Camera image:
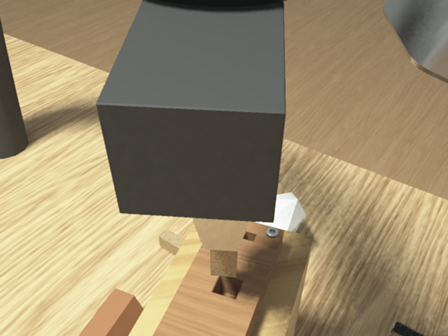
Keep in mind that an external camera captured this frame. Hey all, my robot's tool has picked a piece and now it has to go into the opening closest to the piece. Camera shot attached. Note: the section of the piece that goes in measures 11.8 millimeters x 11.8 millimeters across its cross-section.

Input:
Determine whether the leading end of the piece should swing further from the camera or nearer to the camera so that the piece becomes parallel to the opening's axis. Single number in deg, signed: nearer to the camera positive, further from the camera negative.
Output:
6
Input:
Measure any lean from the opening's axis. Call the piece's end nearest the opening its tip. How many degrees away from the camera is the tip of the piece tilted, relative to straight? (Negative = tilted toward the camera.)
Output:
6°
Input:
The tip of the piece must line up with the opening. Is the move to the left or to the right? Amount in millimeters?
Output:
Right, 2.3 mm
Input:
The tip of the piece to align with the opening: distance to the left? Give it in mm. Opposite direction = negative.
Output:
-2.3
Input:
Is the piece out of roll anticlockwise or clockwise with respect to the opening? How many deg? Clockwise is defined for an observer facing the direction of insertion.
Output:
Anticlockwise, 15°
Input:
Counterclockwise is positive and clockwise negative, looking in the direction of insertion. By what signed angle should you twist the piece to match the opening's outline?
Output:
-15°
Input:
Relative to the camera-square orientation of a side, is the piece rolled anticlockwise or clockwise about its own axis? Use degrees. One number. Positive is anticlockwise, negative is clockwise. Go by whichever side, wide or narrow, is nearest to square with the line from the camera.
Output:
-4
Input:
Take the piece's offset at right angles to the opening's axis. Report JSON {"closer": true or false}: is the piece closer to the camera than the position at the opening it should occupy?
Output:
{"closer": true}
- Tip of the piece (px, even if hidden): [224, 266]
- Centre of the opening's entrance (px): [228, 285]
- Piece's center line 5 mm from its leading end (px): [224, 260]
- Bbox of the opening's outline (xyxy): [211, 273, 243, 298]
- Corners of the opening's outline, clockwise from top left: [220, 273], [243, 280], [235, 298], [211, 291]
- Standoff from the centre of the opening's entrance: 15.9 mm
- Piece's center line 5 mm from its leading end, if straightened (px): [224, 259]
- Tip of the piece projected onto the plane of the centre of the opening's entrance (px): [223, 288]
